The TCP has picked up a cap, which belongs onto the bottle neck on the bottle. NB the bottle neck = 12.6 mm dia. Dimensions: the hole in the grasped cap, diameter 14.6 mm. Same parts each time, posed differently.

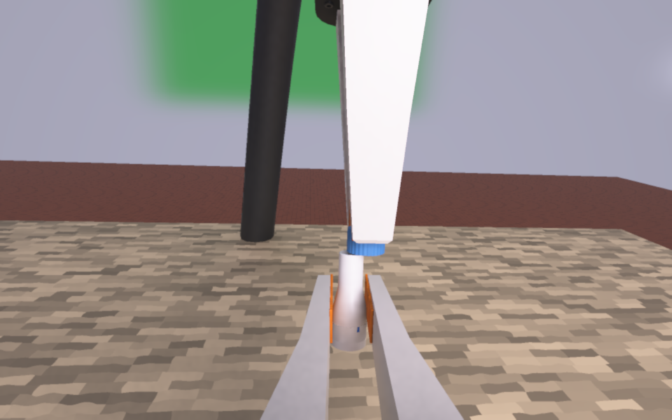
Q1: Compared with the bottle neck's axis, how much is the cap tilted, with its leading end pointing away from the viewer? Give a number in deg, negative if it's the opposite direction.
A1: +2
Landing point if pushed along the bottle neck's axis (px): (365, 252)
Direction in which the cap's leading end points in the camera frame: [-0.03, 0.99, 0.13]

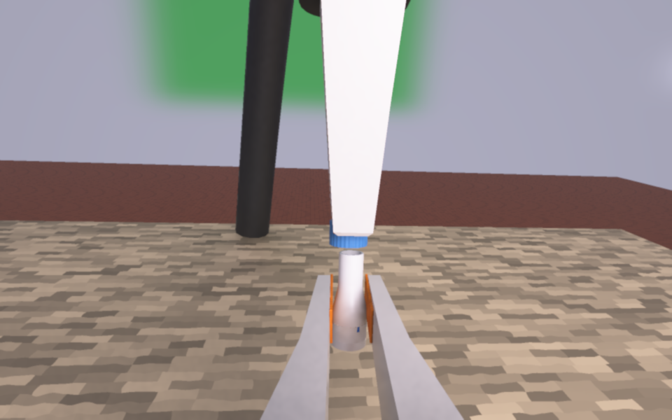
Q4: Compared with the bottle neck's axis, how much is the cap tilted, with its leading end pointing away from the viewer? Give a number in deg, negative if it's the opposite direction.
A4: 0
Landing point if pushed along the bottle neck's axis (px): (347, 252)
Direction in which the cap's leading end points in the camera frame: [-0.03, 0.99, 0.10]
